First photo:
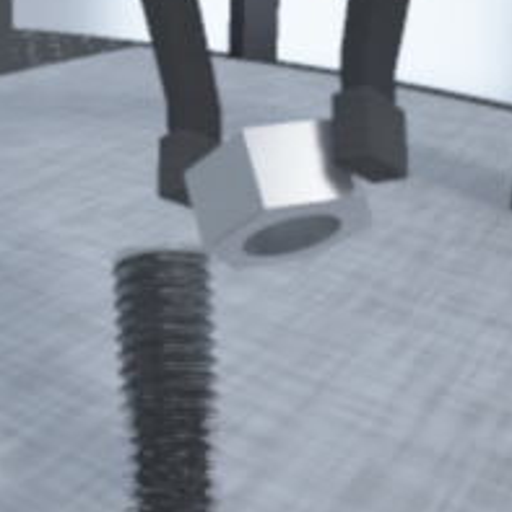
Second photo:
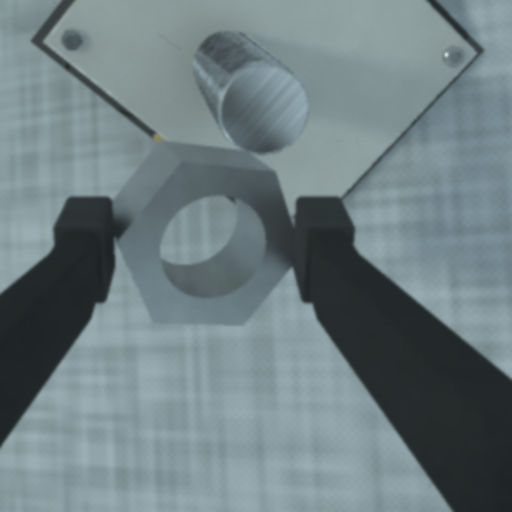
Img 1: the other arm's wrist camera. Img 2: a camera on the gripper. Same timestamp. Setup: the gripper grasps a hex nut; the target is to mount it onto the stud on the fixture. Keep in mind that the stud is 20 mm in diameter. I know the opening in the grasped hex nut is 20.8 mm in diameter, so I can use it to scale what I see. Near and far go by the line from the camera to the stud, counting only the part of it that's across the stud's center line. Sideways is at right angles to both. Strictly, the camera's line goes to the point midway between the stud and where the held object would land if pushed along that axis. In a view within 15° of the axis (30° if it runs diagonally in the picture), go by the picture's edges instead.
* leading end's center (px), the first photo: (292, 236)
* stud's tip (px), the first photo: (161, 255)
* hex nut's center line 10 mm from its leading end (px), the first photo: (279, 191)
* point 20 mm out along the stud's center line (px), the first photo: (154, 158)
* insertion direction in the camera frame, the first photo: [0.04, 0.99, -0.16]
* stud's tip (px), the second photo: (264, 110)
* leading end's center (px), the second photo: (190, 219)
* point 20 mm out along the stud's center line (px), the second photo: (285, 135)
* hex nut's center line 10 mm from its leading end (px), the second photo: (203, 235)
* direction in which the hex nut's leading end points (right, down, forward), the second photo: [-0.28, -0.32, 0.91]
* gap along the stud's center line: 4.0 mm
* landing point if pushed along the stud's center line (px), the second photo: (188, 212)
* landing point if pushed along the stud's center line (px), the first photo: (293, 255)
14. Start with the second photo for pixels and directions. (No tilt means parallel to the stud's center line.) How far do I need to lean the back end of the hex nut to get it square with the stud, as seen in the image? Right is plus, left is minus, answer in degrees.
-10°
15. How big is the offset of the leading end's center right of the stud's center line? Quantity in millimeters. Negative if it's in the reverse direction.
-23.5
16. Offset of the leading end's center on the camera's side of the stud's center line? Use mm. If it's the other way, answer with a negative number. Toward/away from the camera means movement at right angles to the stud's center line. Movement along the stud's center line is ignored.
-13.3
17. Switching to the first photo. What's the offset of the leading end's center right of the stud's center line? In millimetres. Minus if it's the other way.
25.8
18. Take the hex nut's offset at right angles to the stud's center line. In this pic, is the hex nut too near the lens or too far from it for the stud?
Too far
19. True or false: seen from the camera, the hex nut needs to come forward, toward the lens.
True
